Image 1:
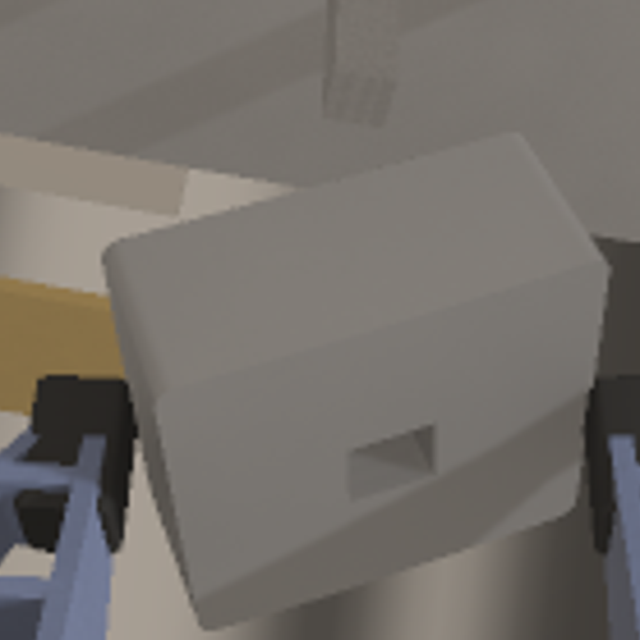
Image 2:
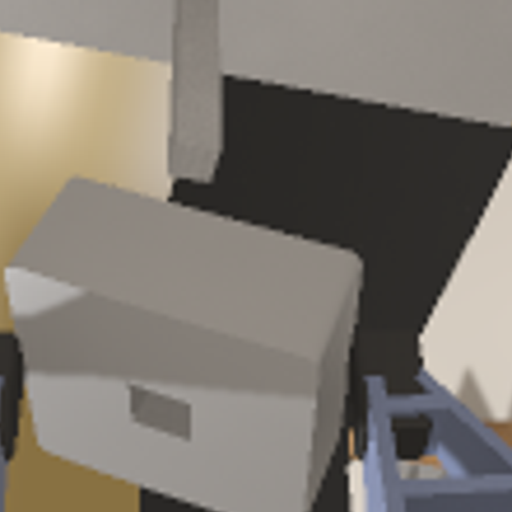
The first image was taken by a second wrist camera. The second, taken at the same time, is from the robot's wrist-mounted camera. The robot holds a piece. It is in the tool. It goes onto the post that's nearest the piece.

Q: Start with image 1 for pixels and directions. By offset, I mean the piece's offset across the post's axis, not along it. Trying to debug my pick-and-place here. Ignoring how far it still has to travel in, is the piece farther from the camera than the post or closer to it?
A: Farther
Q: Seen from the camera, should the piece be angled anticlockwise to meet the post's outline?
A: No
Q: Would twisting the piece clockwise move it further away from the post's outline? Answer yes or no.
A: No
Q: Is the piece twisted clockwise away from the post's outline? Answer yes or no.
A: No
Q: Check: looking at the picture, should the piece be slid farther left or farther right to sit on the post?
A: Farther right
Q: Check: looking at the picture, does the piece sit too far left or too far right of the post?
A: Too far left
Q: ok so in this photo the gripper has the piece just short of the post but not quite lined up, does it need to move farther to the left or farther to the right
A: farther to the right
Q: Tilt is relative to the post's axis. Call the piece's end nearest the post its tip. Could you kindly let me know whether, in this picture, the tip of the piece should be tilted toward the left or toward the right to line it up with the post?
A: The tip should be tilted toward the right.
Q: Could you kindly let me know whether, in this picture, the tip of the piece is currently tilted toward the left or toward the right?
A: The tip is tilted toward the left.
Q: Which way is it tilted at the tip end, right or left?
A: left
